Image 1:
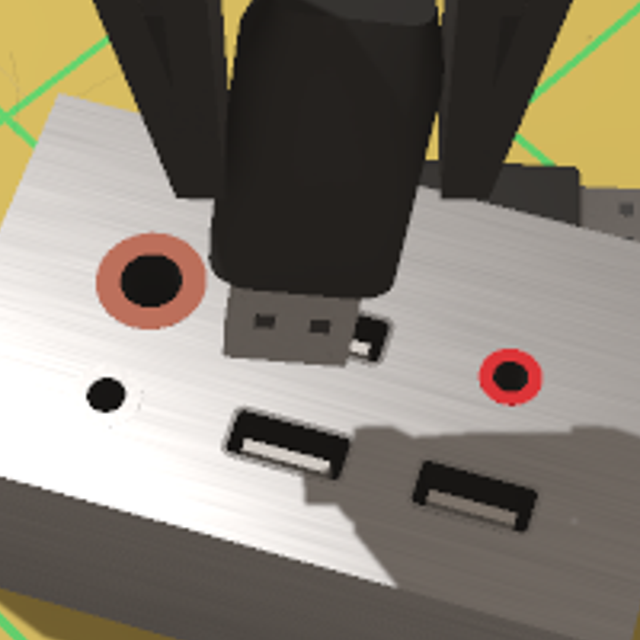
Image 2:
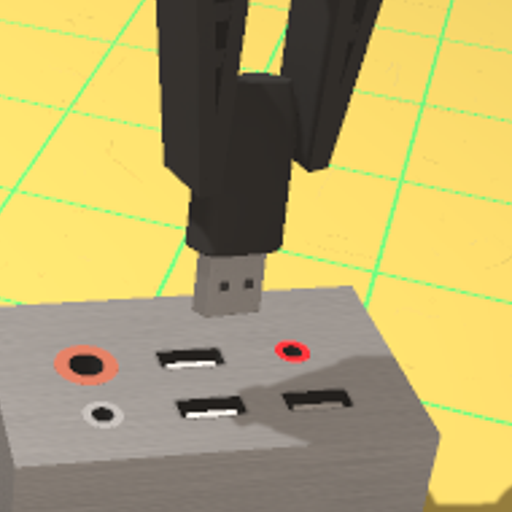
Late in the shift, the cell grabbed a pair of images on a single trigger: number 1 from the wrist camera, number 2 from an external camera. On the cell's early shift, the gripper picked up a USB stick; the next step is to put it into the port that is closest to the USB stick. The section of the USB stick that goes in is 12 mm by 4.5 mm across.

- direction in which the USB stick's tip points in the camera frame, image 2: [-0.07, 0.96, 0.27]
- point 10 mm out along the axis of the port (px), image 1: (286, 403)
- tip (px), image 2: (225, 311)
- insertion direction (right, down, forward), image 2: [-0.05, 0.85, 0.53]
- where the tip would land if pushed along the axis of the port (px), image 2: (211, 407)
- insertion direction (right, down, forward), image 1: [0.00, 0.40, 0.92]
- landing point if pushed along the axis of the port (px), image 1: (289, 445)

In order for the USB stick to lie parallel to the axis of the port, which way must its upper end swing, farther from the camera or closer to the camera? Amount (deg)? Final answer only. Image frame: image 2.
16° closer
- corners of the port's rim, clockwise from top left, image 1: (239, 408), (352, 439), (338, 482), (224, 450)
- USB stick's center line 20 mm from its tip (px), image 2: (238, 204)
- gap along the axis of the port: 22.1 mm
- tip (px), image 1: (284, 346)
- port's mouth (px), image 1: (288, 445)

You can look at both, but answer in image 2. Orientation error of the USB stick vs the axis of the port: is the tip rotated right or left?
right

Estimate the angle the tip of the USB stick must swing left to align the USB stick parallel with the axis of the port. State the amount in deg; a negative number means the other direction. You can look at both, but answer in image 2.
+2

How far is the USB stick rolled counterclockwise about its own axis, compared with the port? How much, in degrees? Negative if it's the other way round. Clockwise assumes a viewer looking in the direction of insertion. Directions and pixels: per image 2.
+17

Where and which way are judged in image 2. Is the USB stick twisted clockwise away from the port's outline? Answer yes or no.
No
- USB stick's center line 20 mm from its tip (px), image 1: (313, 196)
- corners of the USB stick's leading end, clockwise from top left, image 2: (190, 310), (245, 304), (260, 312), (205, 318)
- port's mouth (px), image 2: (211, 407)

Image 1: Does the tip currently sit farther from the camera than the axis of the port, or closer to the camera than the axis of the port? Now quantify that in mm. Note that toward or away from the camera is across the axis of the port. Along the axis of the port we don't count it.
0.0 mm

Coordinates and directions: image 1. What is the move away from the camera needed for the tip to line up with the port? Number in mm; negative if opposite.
0.0
